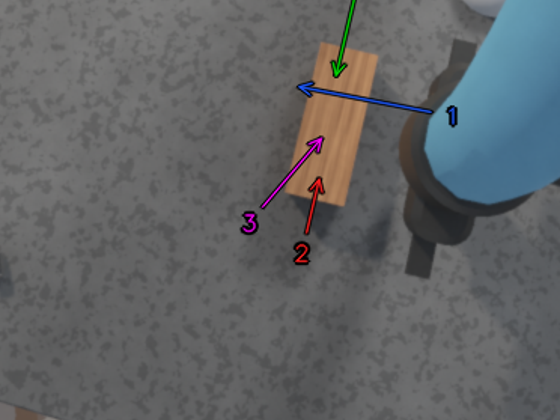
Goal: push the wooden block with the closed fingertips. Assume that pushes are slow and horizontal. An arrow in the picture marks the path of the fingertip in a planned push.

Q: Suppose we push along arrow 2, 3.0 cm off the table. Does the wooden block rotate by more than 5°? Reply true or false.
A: false
